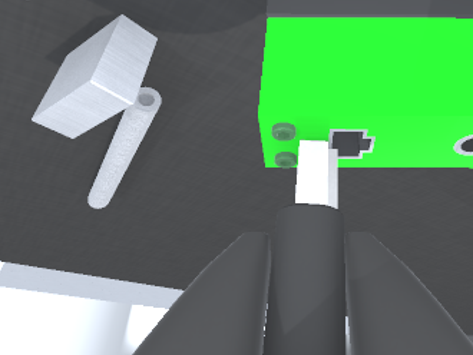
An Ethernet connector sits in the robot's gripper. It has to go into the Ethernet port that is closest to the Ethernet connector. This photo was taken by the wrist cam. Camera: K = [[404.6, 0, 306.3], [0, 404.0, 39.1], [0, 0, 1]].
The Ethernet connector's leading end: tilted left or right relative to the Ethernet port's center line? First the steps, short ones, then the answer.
Leading end at x=313, y=152
30 mm back along its center line: x=306, y=297
If it were straight, that would be at x=315, y=297
The difference has a component of 8.9 px left
At about 5.32 px/mm, that's 8.9 / 5.32 = 1.7 mm
Its back end leans asin(1.7 / 30) = 3° that way, so its leading end points right
=> Right
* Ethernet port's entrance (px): x=346, y=144
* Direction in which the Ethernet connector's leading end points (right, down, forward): [0.06, -0.71, 0.70]
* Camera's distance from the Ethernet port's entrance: 10.2 cm
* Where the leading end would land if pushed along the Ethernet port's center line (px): x=313, y=145
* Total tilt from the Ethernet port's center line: 3°
